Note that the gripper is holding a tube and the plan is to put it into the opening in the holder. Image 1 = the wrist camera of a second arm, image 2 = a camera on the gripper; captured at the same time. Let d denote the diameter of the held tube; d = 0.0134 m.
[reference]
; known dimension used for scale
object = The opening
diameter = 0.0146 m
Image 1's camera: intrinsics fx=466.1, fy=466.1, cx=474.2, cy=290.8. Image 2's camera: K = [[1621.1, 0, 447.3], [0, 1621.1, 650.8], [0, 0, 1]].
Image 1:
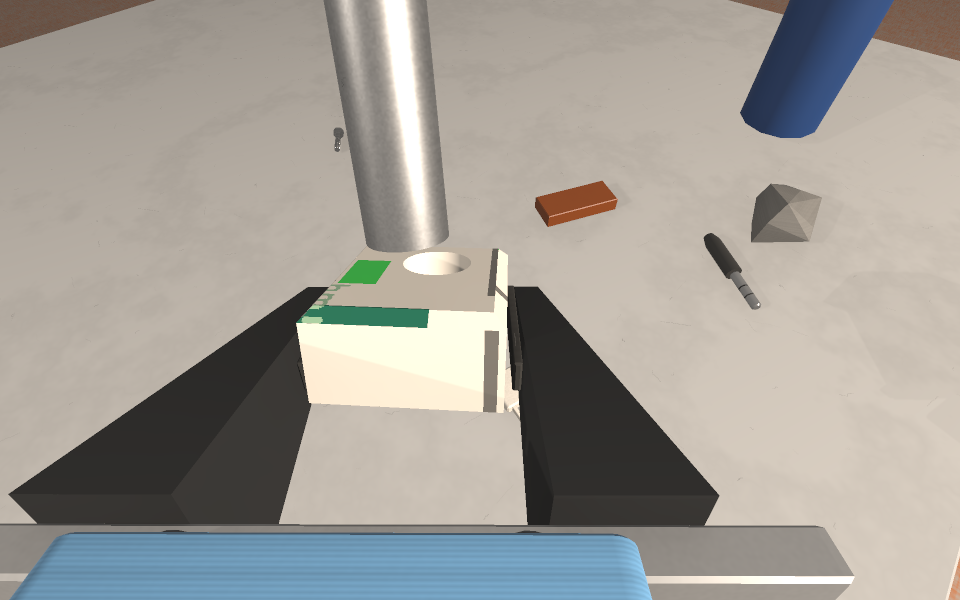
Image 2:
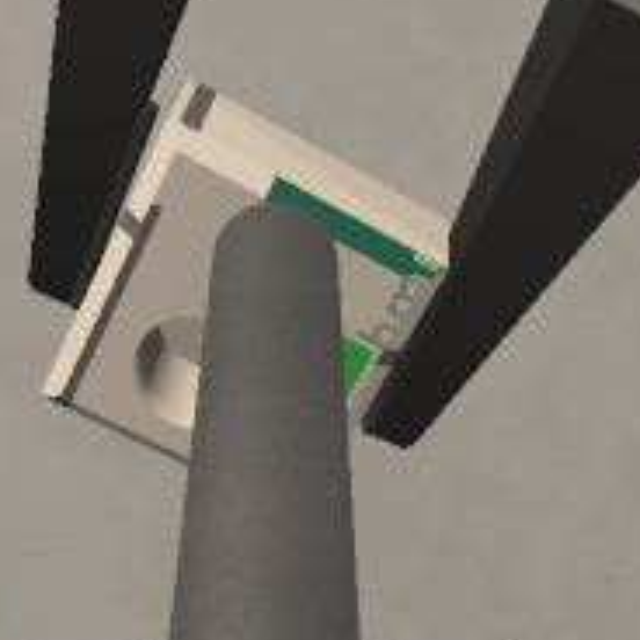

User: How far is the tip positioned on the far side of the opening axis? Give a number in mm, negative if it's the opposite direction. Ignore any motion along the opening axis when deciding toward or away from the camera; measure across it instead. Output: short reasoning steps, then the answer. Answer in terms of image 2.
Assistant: Image 2: tip at [275, 263], opening at [194, 373]
Image 1: tip at [408, 237], opening at [437, 262]
Let g be the gap along the axis, d the offset away from image 2's camera, and s the offset to the right in image 2
s ≈ 5.2 mm
In image 2 it looks -13.9 mm out along the axis: 0.43 g + 0.9 d - 0.03 s = -13.9
In image 1 it looks 4.1 mm out along the axis: 0.94 g + 0.34 d - 0.01 s = 4.1
Solving: g = 12.0 mm, d = -21.0 mm
Final answer: -21.0
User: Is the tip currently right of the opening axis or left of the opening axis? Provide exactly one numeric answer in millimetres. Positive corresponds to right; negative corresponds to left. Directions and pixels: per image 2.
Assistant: +5.2
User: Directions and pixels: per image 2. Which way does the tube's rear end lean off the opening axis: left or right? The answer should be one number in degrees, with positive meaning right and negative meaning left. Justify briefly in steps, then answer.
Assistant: Tip at [275, 263]
50 mm back along its center line: [269, 486]
If it were straight, that would be at [219, 483]
The difference has a component of 49.2 px right
At about 12.37 px/mm, that's 49.2 / 12.37 = 4.0 mm
Its rear end leans asin(4.0 / 50) = 5° that way, so its tip points left
Final answer: +5
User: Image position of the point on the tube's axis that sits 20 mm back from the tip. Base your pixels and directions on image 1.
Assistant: [390, 105]
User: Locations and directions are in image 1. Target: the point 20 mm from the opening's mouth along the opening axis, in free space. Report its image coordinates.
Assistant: [435, 167]
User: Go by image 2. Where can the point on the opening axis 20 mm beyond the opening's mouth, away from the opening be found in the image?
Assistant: [170, 449]
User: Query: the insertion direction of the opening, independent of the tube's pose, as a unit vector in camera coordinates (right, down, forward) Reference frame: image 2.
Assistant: [0.00, -0.56, 0.83]
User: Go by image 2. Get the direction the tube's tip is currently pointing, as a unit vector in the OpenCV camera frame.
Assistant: [-0.08, -0.56, 0.82]
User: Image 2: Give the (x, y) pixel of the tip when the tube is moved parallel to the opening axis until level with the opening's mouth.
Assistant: [285, 225]
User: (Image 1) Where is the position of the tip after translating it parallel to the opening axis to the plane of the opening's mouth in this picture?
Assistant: [411, 305]
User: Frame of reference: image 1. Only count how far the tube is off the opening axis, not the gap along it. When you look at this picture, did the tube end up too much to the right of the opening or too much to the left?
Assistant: left
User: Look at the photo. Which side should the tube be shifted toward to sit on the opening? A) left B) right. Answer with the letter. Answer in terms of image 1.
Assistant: B
